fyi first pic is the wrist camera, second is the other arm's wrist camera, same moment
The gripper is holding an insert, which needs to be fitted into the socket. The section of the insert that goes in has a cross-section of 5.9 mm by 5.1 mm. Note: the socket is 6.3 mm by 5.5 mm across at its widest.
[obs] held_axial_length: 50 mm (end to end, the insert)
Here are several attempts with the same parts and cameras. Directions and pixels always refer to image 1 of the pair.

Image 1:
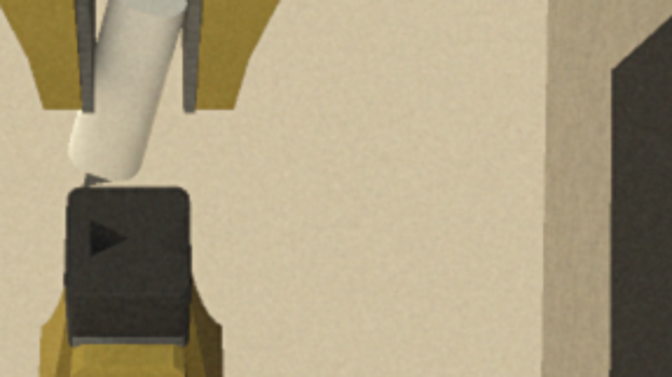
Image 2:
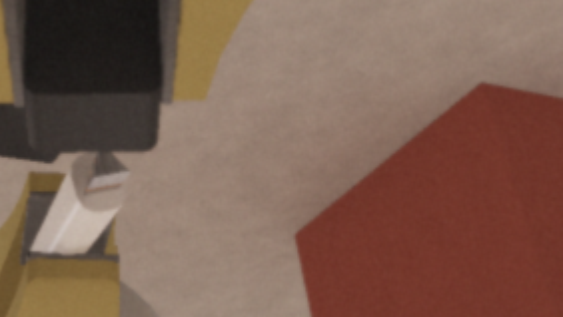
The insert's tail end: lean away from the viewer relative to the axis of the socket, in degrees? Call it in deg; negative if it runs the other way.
-12
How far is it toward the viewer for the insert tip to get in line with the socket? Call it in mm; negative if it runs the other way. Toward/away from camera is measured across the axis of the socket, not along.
2.3
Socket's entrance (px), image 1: (103, 238)
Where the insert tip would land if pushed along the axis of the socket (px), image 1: (102, 224)

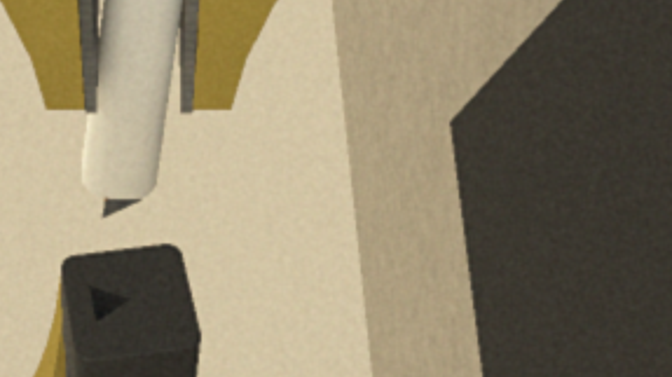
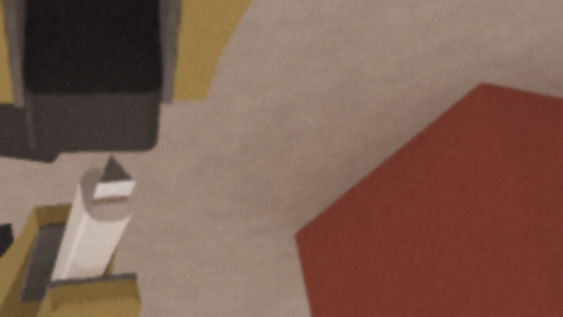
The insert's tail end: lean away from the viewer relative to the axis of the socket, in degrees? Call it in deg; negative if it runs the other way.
-9
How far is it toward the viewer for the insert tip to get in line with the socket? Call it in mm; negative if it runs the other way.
3.4
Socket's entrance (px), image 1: (105, 302)
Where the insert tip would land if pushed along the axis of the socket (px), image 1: (113, 282)

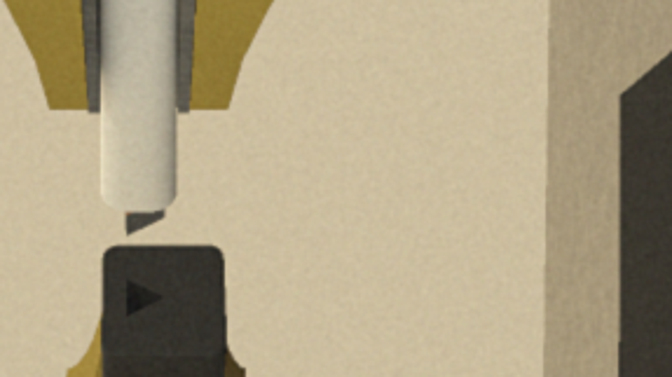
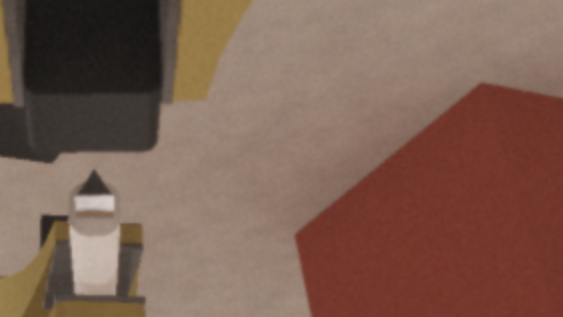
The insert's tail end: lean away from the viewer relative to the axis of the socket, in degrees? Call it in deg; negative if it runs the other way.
0
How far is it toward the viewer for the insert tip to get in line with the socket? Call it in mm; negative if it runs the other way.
0.0
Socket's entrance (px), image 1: (139, 297)
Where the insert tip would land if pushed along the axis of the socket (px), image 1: (139, 297)
